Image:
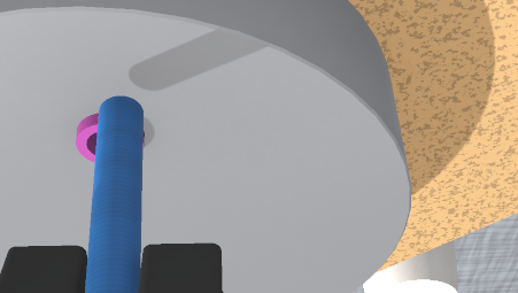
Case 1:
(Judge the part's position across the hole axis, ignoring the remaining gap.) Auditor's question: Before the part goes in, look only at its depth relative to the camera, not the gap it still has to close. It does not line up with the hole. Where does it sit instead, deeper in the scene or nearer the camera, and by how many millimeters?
Nearer the camera, 10.8 mm
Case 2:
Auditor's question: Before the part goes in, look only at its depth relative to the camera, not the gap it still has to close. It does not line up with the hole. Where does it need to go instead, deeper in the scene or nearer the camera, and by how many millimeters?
Deeper in the scene, 10.8 mm
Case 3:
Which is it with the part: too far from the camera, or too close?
Too close to the camera, 10.8 mm.
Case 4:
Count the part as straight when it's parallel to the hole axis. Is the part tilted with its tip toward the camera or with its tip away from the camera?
It's tilted 8° with its tip away from the camera.
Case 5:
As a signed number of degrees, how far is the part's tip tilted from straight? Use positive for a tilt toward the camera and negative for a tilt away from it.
-8°
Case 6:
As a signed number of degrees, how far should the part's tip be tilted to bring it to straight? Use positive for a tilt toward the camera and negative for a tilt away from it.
+8°
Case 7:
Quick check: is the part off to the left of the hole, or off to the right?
It's off to the right.
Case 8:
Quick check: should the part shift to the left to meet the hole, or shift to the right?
It should shift to the left.
